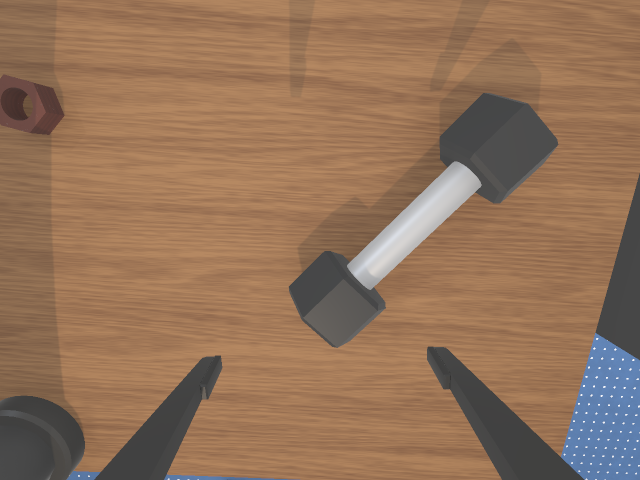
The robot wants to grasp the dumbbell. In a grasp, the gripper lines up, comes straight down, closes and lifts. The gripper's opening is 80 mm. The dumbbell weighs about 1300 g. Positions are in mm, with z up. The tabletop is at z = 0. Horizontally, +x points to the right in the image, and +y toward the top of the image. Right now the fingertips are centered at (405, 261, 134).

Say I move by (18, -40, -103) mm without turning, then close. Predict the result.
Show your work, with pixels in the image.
Open fingertips: (290, 327) and (401, 322)
Their height above the table: 31 mm
Way in: clear.
The fingers overlap it by 22 mm from their tips.
They meet a corner or a slope.
That's too steep for friction to hold.
Answer: It slips out of the fingers as they lift.

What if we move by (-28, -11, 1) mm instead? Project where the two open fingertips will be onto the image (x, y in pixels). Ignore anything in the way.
(152, 388) and (355, 380)

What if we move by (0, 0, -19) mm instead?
(233, 336) and (412, 328)

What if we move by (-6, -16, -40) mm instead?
(233, 343) and (387, 336)

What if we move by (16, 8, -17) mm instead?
(269, 320) and (452, 312)

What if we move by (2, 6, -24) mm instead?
(239, 318) and (414, 311)

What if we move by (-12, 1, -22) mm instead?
(209, 330) and (385, 323)

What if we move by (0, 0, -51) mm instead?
(248, 305) and (396, 299)

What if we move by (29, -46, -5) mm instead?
(298, 446) and (480, 439)
